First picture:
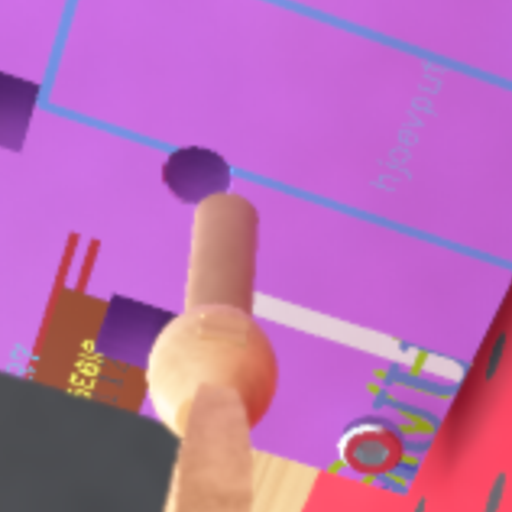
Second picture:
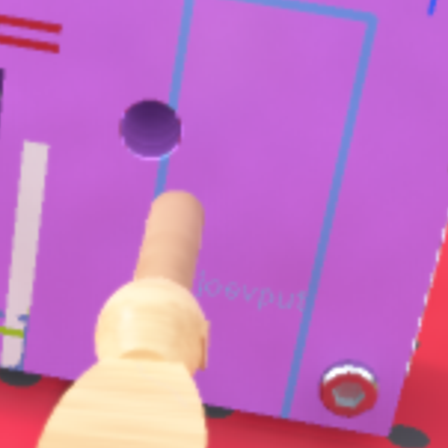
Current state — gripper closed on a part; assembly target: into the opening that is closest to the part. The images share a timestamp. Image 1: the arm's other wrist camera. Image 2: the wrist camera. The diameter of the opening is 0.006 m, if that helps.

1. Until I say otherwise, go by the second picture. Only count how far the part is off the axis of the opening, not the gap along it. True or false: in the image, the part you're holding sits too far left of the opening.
False

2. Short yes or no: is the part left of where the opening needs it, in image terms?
No

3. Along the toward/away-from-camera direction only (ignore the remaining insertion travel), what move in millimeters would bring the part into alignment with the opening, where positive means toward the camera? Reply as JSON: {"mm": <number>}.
{"mm": 2.6}

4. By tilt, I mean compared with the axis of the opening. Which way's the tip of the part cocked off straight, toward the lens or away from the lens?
Toward

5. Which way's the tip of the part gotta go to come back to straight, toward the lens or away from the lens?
Away

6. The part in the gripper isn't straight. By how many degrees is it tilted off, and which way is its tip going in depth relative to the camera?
5°, tip toward the camera
